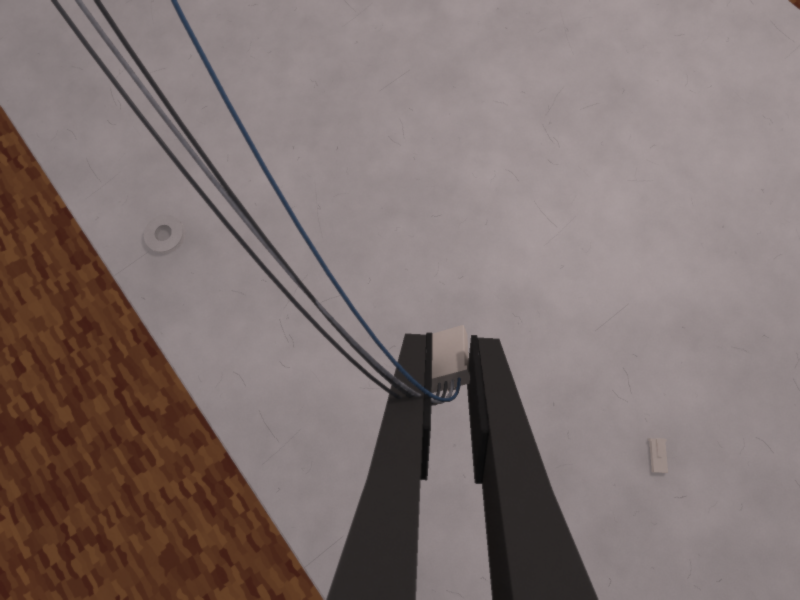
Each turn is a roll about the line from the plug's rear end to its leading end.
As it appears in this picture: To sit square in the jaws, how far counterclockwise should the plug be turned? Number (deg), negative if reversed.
-23.0
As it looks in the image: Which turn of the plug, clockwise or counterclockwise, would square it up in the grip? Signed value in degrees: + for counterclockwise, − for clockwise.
-23.0
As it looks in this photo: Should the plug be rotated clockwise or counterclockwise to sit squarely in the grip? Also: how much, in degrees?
Clockwise, 23.0°
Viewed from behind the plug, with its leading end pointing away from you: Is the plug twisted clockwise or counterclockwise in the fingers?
Counterclockwise
